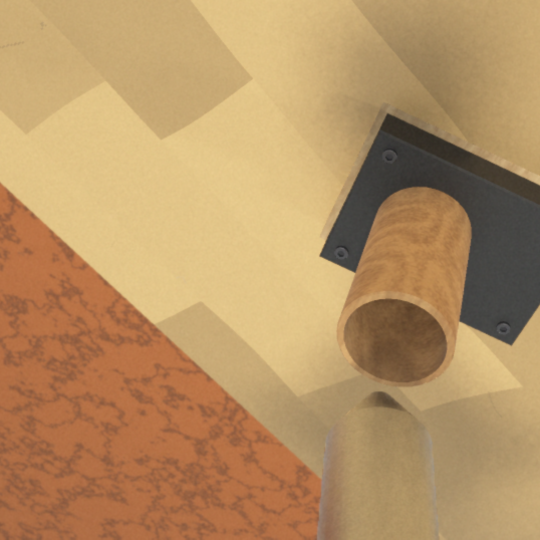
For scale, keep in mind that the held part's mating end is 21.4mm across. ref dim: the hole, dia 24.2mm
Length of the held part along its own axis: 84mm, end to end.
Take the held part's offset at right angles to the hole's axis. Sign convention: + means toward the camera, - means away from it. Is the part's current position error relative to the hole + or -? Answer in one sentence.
The error is -.
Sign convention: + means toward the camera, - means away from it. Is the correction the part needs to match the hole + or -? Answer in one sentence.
The correction is +.
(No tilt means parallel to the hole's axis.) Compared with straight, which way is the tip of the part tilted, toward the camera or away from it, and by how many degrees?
Away from the camera, 2°
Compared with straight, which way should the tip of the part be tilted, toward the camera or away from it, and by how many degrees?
Toward the camera, 2°
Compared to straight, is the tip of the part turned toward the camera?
No
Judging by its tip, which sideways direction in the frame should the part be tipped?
Right
